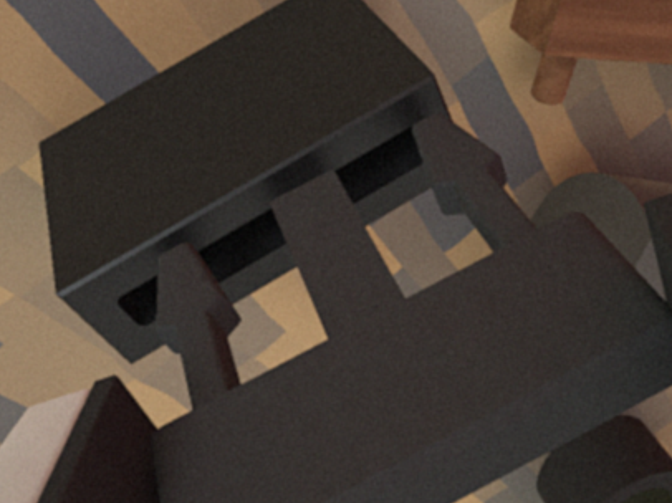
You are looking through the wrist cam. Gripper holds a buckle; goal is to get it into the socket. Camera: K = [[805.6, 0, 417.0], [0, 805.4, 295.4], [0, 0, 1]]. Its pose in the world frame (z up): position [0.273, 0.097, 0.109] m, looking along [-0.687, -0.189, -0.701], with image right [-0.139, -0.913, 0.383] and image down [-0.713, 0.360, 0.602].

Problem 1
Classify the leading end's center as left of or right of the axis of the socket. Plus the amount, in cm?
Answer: 0.5 cm right
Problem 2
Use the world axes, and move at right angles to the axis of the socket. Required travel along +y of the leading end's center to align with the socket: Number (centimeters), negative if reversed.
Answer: 0.4
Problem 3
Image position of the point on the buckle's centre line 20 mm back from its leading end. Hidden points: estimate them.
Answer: [366, 315]
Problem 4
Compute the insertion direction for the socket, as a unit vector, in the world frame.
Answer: [0.00, 0.00, -1.00]
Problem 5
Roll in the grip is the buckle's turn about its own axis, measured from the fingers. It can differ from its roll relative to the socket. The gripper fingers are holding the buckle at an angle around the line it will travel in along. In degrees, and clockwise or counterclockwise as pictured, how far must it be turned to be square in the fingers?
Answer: 2.0 degrees, counterclockwise
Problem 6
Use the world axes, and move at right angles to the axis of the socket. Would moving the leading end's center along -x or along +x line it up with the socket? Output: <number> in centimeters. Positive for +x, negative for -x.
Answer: -0.4
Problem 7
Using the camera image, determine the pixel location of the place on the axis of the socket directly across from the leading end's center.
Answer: [282, 238]
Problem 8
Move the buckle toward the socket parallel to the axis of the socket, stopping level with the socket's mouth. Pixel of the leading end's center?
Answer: [302, 188]
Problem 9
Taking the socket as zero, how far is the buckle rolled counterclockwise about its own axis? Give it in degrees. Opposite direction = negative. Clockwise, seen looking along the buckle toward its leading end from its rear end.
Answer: -2.6
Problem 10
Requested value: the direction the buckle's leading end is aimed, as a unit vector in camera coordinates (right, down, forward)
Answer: [-0.35, -0.61, 0.71]
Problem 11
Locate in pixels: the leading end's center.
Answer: [308, 198]
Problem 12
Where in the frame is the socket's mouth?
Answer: [276, 227]
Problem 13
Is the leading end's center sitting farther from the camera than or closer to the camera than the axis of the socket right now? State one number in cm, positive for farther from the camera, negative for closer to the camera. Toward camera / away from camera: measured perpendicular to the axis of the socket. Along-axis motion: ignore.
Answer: -0.3
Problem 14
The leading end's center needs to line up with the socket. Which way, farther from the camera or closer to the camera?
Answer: Farther
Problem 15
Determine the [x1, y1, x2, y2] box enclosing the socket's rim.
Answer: [113, 123, 431, 329]
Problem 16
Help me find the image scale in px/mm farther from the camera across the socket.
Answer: 7.2
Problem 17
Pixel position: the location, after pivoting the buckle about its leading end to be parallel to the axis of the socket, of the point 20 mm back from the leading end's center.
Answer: [372, 312]
